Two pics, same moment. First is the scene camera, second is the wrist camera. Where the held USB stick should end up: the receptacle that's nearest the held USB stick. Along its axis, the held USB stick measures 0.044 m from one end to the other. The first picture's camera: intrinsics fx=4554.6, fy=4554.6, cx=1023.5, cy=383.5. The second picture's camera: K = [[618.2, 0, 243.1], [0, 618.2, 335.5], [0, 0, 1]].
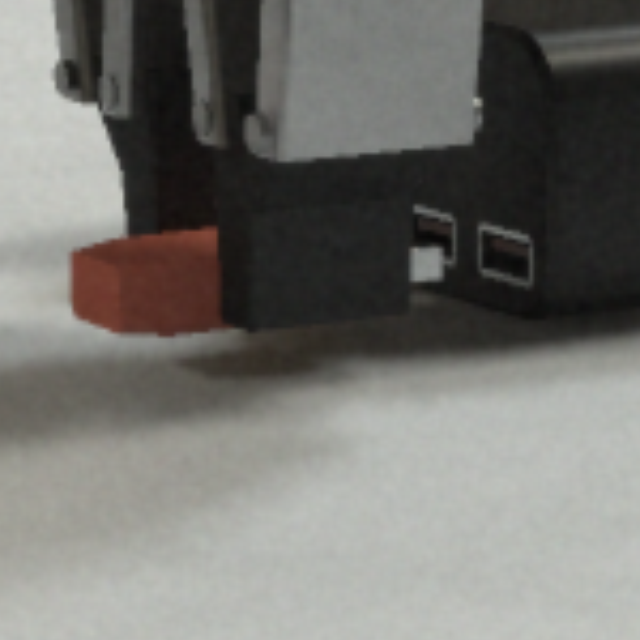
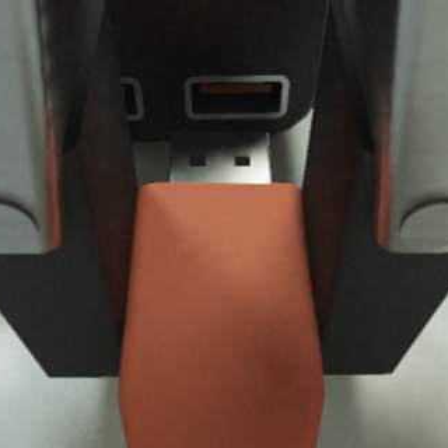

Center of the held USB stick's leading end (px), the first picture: x=421, y=255
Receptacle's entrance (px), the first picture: x=505, y=255
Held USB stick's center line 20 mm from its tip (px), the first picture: x=276, y=271
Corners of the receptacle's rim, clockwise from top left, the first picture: x=480, y=229, x=529, y=242, x=530, y=281, x=482, y=267
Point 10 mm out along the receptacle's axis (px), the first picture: x=436, y=263
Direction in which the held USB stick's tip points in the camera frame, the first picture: [0.83, -0.12, 0.54]
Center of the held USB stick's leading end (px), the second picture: x=220, y=144
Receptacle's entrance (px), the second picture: x=236, y=97
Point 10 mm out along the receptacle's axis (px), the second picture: x=241, y=146
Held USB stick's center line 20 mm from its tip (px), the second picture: x=221, y=265
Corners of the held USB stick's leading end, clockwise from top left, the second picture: x=171, y=129, x=268, y=130, x=266, y=158, x=174, y=158
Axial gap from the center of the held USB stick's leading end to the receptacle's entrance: 11 mm
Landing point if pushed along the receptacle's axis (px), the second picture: x=216, y=93
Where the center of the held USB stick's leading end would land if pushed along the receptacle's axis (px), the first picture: x=494, y=247
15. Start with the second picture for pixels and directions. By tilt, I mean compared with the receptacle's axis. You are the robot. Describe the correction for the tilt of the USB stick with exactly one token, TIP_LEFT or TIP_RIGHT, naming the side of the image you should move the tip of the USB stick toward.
TIP_LEFT
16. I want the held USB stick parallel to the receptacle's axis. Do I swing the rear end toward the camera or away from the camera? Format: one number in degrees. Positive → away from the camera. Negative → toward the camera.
0
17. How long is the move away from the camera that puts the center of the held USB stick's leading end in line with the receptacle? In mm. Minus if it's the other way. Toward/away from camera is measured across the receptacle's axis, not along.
1
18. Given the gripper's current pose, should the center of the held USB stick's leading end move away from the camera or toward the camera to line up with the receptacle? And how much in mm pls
1 mm away
